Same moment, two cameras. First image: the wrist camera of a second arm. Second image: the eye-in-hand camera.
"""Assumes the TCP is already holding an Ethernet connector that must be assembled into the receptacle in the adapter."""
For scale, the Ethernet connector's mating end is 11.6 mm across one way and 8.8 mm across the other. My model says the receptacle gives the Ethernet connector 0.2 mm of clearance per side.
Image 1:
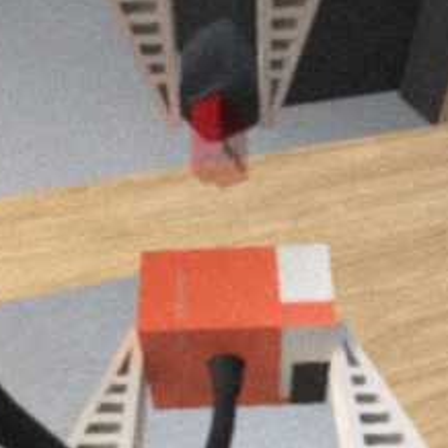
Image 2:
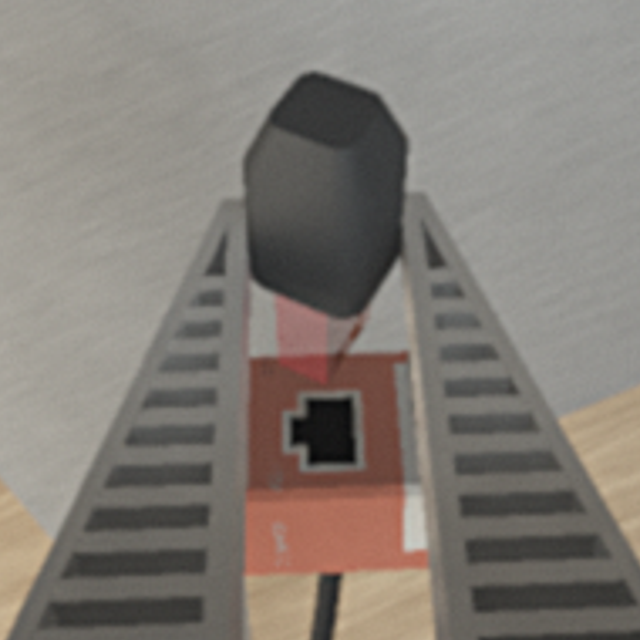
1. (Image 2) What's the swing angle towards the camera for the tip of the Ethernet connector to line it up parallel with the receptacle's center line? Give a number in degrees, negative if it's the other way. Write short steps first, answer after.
Tip at x=325, y=341
30 mm back along its center line: x=326, y=171
If it were straight, that would be at x=318, y=151
The difference has a component of 19.4 px closer to the camera
At about 6.01 px/mm, that's 19.4 / 6.01 = 3.2 mm
Its rear end leans asin(3.2 / 30) = 6° that way, so its tip points farther from the camera
So: +6
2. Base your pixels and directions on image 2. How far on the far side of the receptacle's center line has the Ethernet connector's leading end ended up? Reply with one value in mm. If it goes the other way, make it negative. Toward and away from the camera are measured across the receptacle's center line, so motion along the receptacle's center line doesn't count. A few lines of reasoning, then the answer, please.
Image 2: tip at x=325, y=341, receptacle at x=330, y=430
Image 1: tip at x=219, y=170, receptacle at x=224, y=282
Let g be the gap along the axis, d the offset away from image 2's camera, and s the offset to the right in image 2
s ≈ -0.2 mm
In image 2 it looks 10.8 mm out along the axis: 0.62 g + 0.78 d = 10.8
In image 1 it looks 22.8 mm out along the axis: 0.77 g - 0.64 d + 0.01 s = 22.8
Solving: g = 24.8 mm, d = -5.8 mm
So: -5.8
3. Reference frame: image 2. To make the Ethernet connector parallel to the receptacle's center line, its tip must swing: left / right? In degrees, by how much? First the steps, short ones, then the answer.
Tip at x=325, y=341
30 mm back along its center line: x=326, y=171
If it were straight, that would be at x=318, y=151
The difference has a component of 7.0 px right
At about 9.46 px/mm, that's 7.0 / 9.46 = 0.7 mm
Its rear end leans asin(0.7 / 30) = 1° that way, so its tip points left
So: right, 1°
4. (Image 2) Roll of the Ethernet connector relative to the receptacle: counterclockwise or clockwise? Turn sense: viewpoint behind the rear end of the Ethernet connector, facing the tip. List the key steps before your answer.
Across its tip, its midline runs from x=294, y=328 to x=357, y=355
Matched to the receptacle, that would run from x=289, y=342 to x=361, y=340
So it's rolled about 30° clockwise
So: clockwise
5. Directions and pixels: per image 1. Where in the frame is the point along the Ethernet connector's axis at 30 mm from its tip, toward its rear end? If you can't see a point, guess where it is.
x=220, y=67
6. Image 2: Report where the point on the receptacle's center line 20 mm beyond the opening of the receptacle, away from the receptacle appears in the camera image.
x=327, y=333
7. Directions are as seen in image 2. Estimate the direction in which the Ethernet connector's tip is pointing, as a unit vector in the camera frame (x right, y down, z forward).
[-0.01, 0.66, 0.75]
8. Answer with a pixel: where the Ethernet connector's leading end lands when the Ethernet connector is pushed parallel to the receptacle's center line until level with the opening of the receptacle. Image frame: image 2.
x=330, y=464
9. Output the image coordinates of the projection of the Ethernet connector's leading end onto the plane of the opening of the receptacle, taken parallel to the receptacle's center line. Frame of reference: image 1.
x=222, y=261
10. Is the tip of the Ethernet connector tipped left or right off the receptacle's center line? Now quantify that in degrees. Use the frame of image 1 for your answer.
left, 1°
